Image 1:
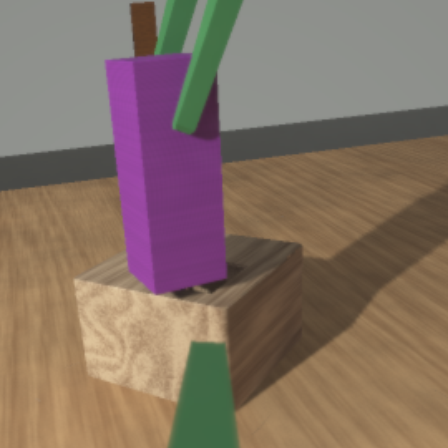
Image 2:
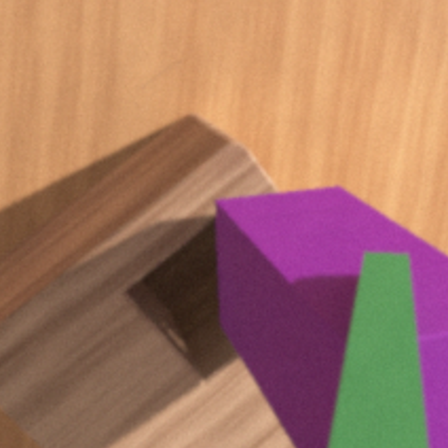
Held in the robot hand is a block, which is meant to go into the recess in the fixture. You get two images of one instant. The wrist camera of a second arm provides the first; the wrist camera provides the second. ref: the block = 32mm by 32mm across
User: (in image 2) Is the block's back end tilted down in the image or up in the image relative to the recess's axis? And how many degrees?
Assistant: 1 degree down
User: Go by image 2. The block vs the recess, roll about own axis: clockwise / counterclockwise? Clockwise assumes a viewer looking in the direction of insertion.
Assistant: clockwise
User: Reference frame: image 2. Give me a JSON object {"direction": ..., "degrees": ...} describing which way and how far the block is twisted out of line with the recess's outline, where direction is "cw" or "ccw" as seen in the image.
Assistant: {"direction": "cw", "degrees": 34}
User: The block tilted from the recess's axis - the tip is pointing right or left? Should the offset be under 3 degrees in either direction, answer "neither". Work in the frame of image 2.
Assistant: neither
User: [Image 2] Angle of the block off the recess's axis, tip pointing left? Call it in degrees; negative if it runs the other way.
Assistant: 0
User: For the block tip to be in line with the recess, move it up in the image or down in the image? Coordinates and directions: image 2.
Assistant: down
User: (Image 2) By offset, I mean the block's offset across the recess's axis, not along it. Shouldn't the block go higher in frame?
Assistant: No
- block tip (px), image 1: [176, 275]
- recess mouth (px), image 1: [197, 273]
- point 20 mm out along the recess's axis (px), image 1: [194, 231]
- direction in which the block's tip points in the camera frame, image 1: [0.07, 0.91, 0.40]
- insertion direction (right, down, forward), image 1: [0.07, 0.91, 0.41]
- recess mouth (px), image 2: [218, 296]
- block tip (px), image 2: [280, 253]
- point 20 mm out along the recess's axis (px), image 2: [238, 325]
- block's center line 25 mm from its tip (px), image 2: [313, 288]
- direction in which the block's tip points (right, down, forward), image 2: [-0.38, -0.19, 0.90]
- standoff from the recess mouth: 6.4 mm
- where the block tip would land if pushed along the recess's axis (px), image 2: [272, 246]
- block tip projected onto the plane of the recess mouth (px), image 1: [177, 288]
